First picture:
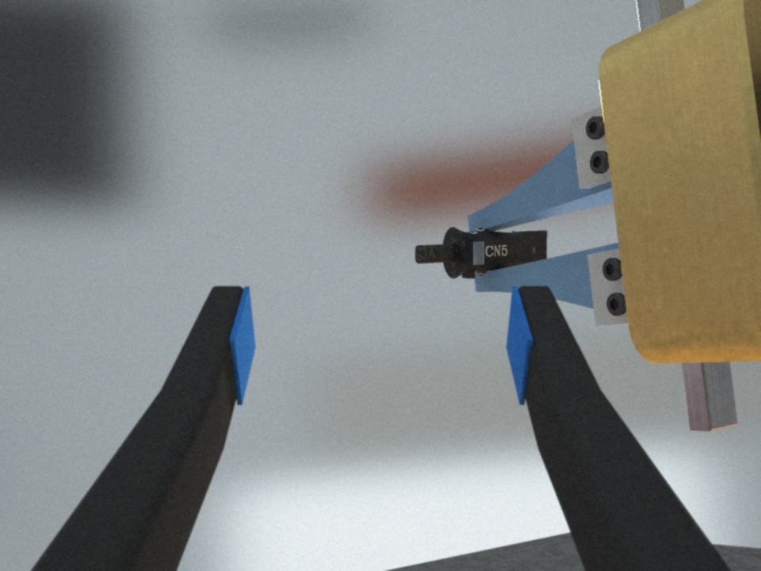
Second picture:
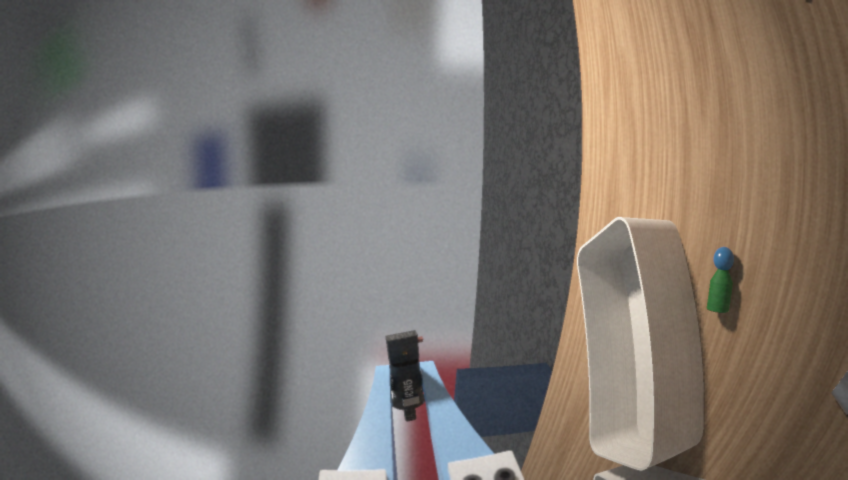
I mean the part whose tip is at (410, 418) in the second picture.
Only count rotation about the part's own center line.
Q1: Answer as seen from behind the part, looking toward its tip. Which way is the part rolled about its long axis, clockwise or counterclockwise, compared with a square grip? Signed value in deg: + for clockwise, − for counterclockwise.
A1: -11
